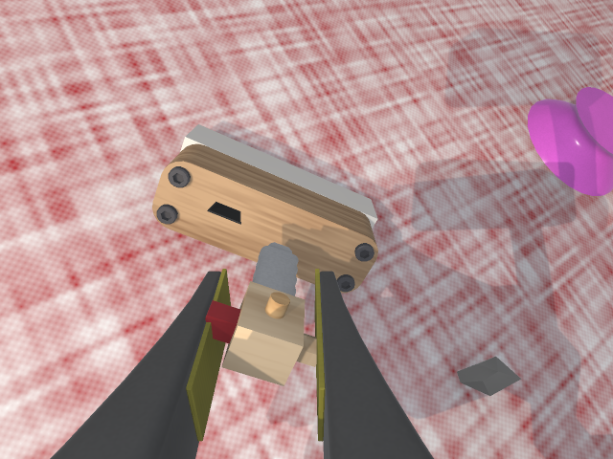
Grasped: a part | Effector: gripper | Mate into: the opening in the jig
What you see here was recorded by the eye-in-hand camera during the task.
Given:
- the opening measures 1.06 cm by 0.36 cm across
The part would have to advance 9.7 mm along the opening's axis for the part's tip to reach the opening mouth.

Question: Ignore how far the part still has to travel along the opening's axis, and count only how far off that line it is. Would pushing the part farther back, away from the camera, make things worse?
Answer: Yes

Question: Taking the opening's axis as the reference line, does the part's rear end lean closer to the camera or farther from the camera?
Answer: Closer

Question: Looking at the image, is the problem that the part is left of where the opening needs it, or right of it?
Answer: It's right of it.

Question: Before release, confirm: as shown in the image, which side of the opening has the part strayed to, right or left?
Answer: Right

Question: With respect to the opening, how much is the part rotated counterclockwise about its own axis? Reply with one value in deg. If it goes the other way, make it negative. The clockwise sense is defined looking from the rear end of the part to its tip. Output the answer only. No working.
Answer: 3

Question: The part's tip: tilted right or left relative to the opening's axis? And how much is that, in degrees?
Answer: Right, 2°
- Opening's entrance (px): (226, 212)
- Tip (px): (280, 247)
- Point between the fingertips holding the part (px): (272, 292)
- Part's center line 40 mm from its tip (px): (266, 327)
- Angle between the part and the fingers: 6°
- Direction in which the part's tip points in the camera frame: [0.02, -0.40, 0.91]
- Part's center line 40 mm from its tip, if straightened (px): (268, 336)
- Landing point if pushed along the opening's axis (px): (282, 232)
